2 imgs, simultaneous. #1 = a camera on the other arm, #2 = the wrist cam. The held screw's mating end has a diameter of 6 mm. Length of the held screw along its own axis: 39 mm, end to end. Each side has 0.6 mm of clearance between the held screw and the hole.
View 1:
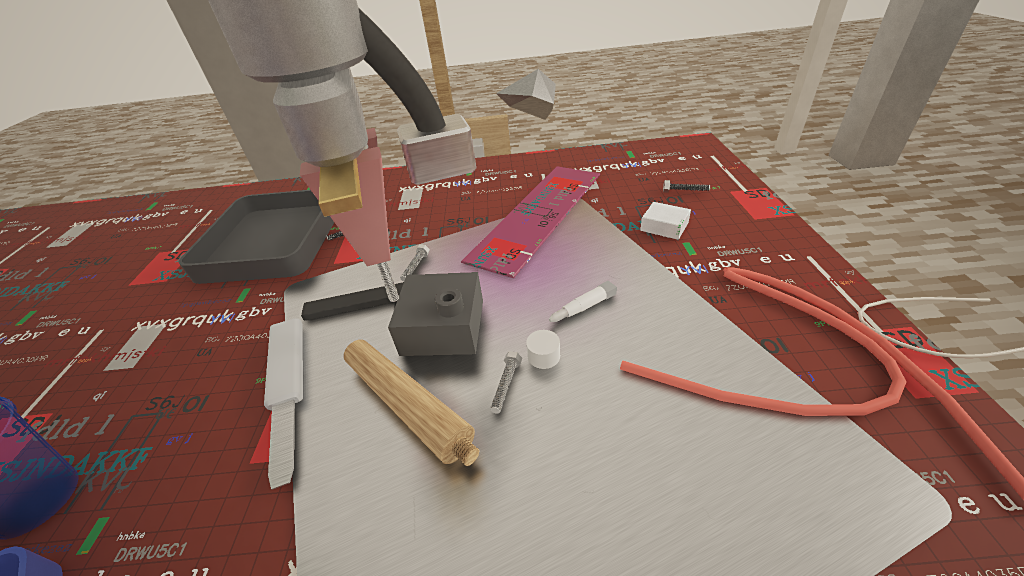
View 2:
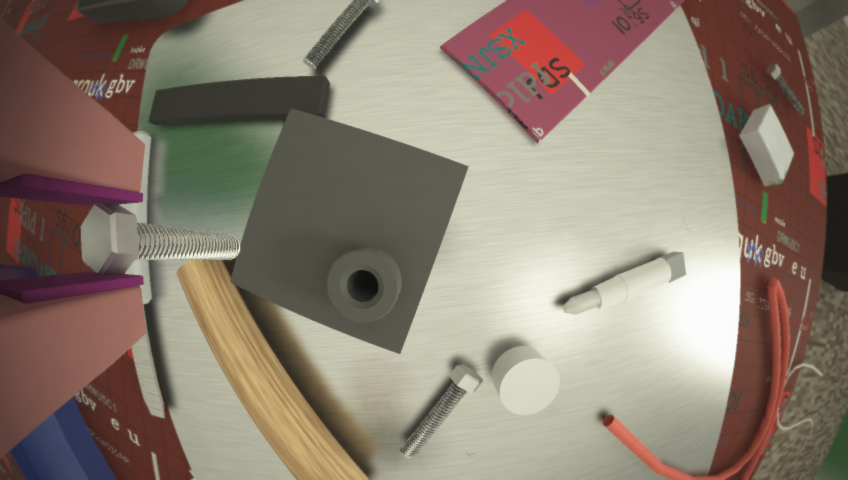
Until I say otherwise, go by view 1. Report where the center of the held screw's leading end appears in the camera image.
(394, 298)
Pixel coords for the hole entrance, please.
(447, 296)
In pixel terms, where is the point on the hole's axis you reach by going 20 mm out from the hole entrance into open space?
(441, 270)
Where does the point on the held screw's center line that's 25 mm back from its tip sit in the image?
(382, 265)
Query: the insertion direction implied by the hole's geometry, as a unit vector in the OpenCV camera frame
[0.09, 0.75, 0.65]
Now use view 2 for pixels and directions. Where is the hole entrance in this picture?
(361, 286)
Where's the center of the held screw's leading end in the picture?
(230, 246)
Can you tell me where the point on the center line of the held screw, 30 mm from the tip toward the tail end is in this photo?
(137, 241)
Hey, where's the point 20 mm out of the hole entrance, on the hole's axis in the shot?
(339, 305)
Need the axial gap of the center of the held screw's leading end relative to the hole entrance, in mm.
2 mm
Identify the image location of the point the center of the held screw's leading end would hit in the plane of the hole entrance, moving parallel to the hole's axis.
(235, 246)
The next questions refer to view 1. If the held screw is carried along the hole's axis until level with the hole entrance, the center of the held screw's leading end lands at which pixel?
(395, 301)
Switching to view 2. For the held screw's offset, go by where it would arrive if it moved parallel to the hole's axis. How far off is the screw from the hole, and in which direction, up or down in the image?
15 mm up
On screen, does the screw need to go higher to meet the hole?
No
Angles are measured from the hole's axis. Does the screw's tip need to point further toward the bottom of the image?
No
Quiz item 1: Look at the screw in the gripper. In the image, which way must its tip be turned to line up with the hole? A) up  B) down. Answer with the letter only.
A
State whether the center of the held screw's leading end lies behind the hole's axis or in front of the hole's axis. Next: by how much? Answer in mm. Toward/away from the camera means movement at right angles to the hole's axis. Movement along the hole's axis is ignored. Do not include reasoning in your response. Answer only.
Behind, 28 mm
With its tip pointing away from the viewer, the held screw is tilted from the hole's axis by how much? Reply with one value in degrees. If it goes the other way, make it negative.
+1
